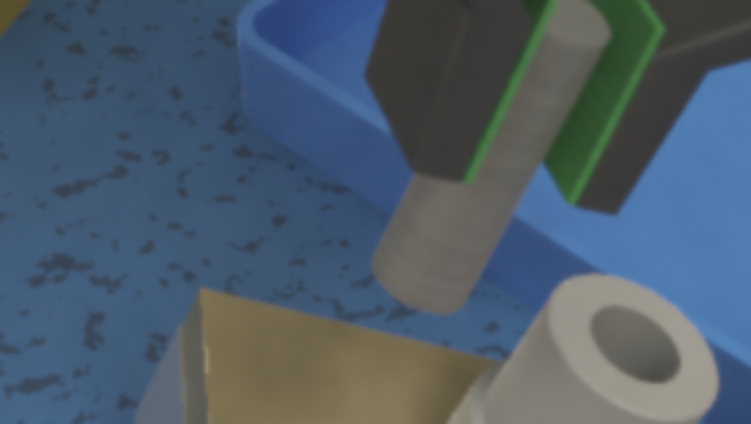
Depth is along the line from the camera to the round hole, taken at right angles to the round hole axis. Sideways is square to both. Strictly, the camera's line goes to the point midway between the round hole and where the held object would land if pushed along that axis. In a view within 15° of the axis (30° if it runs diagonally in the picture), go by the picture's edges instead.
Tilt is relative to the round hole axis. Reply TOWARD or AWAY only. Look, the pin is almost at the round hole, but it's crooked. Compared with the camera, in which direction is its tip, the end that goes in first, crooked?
TOWARD

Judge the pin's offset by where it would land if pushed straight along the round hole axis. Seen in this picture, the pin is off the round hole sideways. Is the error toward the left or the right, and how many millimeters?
Toward the left, 26.5 mm

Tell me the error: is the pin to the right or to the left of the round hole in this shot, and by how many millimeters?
To the left, 26.5 millimeters

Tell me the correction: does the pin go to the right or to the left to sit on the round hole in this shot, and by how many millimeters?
To the right, 26.5 millimeters

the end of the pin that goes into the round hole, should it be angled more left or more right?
left

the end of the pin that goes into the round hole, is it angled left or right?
right

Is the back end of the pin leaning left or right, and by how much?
Left, 3°

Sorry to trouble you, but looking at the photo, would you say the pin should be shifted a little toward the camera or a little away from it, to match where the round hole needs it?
away

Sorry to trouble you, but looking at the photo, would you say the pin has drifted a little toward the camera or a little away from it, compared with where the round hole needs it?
toward

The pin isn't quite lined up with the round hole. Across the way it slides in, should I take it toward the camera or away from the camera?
away
